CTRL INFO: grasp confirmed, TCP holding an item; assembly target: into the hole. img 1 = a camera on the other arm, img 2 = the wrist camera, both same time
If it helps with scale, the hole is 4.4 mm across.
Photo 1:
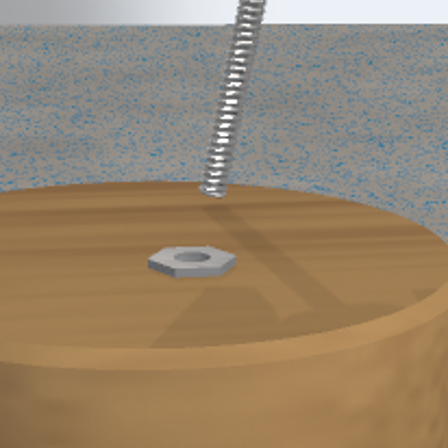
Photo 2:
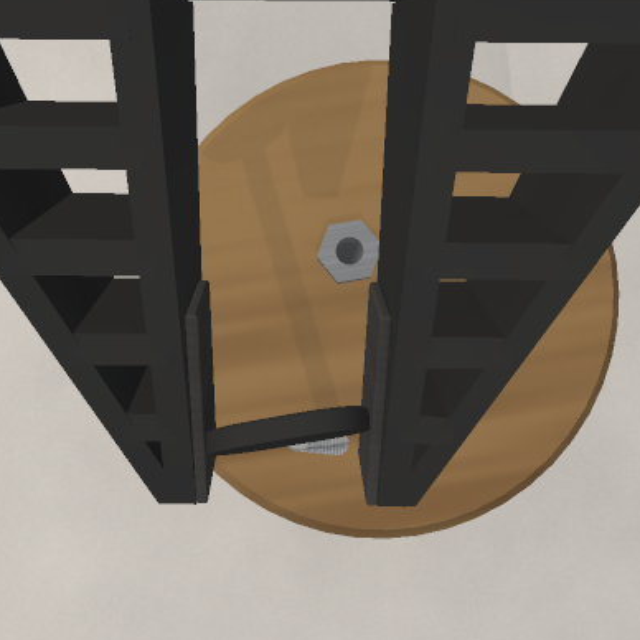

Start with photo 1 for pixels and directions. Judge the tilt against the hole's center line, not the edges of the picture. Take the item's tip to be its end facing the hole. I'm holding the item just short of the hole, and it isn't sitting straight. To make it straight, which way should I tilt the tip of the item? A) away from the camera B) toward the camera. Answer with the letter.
B

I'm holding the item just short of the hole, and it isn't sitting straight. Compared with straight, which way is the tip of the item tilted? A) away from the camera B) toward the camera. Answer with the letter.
A

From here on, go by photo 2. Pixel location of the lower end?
(337, 443)

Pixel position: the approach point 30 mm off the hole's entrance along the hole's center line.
(371, 189)

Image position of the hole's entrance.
(349, 250)

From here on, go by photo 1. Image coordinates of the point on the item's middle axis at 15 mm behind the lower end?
(234, 88)

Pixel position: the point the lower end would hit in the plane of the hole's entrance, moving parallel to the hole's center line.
(212, 196)

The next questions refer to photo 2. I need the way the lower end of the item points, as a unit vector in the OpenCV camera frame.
[0.21, 0.03, 0.98]

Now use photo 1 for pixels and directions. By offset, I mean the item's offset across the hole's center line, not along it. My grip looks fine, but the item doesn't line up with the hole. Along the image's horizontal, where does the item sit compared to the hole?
To the right of it.

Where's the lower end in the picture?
(212, 193)

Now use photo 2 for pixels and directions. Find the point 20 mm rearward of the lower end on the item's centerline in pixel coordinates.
(317, 438)

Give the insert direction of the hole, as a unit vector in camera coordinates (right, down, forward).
[0.01, -0.02, 1.00]

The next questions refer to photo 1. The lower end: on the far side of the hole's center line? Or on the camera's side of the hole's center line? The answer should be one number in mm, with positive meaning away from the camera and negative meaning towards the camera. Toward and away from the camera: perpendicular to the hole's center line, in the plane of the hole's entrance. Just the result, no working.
+30.8

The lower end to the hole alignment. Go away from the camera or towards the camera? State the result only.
towards

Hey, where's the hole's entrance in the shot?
(192, 257)

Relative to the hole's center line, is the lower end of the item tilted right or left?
left

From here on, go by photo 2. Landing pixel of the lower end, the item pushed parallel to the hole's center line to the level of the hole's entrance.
(336, 443)
